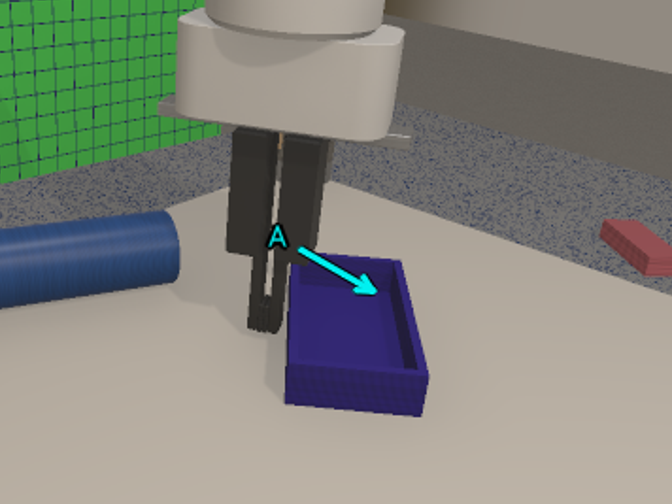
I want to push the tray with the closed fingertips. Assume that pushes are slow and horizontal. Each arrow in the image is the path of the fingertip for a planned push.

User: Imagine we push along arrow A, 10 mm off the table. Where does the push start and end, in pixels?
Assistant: From (300, 249) to (372, 291)

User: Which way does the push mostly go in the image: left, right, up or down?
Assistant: right

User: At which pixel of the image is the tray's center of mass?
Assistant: (348, 329)

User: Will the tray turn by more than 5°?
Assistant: Yes
